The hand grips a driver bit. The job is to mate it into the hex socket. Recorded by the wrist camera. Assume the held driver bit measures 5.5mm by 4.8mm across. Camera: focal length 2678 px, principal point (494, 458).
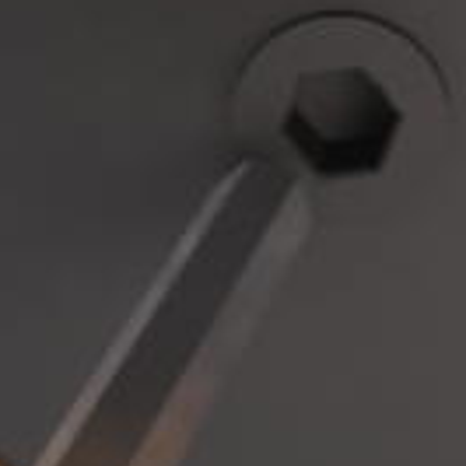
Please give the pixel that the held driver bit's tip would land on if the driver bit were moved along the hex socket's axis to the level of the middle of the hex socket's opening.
(268, 187)
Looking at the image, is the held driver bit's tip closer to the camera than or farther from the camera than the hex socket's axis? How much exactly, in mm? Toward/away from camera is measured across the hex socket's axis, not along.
4.3 mm farther
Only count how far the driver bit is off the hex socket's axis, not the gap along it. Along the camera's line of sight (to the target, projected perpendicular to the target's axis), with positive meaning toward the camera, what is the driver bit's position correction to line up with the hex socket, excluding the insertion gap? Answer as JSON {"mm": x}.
{"mm": 4.3}
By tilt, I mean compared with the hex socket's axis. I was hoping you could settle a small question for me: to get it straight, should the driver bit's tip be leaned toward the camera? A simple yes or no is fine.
No
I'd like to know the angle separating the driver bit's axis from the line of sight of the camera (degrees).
27.5
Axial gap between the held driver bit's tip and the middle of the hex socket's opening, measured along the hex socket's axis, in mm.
2.5 mm
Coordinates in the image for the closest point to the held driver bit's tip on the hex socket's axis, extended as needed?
(339, 138)
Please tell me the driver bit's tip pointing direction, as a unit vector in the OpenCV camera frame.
[0.16, -0.48, 0.86]
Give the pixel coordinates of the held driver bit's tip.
(265, 201)
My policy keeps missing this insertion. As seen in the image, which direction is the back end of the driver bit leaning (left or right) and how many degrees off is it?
Left, 9.4 degrees
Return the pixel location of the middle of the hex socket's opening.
(340, 124)
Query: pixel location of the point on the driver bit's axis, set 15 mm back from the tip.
(193, 321)
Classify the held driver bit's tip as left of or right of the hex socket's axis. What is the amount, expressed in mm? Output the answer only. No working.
3.4 mm left
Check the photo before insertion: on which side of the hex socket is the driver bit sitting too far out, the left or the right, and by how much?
The left, 3.4 mm
